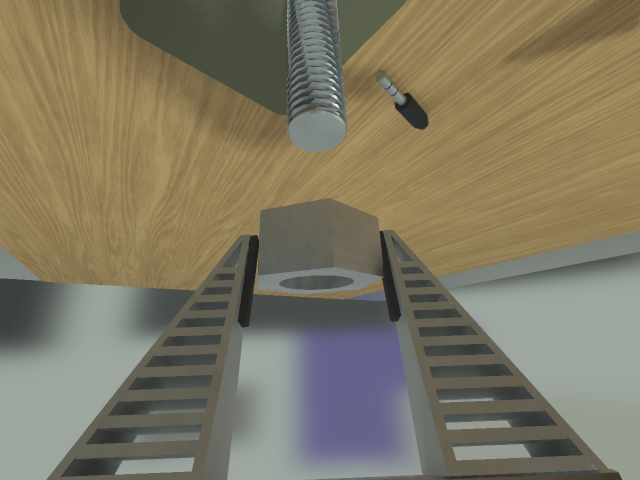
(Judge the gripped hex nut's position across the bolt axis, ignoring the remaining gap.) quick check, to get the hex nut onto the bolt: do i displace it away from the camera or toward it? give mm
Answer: toward the camera, 3.5 mm

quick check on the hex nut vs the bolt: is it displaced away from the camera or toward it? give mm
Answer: away from the camera, 3.5 mm

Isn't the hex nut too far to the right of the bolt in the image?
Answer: No
